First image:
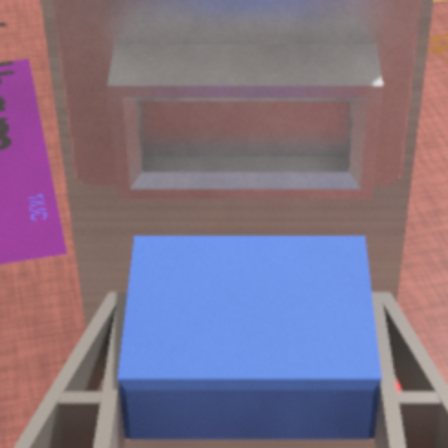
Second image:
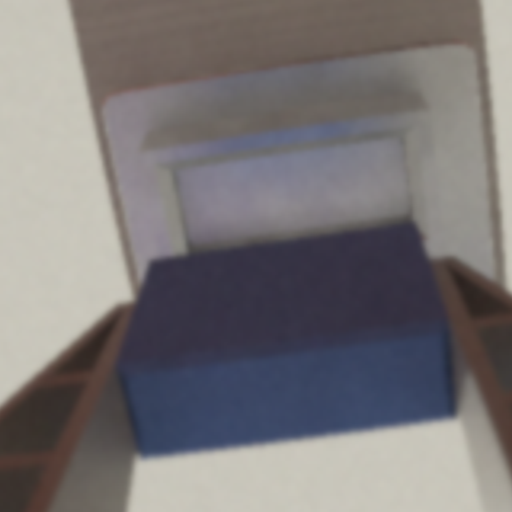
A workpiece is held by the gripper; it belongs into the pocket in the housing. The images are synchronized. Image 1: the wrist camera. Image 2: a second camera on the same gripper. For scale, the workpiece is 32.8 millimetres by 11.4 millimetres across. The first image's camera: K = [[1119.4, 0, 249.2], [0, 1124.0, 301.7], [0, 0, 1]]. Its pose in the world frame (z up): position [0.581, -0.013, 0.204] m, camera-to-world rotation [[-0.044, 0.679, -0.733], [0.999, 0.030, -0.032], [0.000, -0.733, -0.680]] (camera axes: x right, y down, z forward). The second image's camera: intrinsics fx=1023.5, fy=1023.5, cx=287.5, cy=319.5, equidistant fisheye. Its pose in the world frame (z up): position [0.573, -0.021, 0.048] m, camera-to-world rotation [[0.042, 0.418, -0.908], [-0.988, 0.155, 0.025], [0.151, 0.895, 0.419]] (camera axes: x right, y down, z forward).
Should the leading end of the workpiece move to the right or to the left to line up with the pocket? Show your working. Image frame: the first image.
Leading end at [249, 261], pocket at [245, 144]
Gap along the axis ≈ 29.7 mm
Pushed straight in, it lands at [249, 144]
Its miss has a component of 4.4 px to the right
Scale that way ≈ 6.03 px/mm
Offset = 4.4 / 6.03 = 0.7 mm
Answer: left
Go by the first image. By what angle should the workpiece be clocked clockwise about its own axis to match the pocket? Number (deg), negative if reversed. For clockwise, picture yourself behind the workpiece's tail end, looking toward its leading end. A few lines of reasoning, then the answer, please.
Across its leading end, its midline runs from [144, 261] to [354, 261]
Matched to the pocket, that would run from [144, 261] to [354, 261]
So it's rolled about 0°
Answer: 0
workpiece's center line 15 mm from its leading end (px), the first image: [249, 333]
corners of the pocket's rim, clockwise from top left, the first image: [135, 108], [354, 108], [349, 179], [141, 179]
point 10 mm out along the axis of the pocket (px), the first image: [245, 181]
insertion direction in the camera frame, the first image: [0.00, -0.68, 0.73]
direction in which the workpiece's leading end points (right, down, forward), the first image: [0.00, -0.68, 0.73]
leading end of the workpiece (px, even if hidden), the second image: [289, 279]
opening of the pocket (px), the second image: [293, 201]
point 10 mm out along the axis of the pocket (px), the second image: [294, 224]
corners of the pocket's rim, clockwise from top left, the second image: [169, 175], [405, 140], [415, 228], [186, 261]
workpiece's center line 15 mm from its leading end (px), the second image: [289, 332]
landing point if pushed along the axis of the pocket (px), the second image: [289, 203]
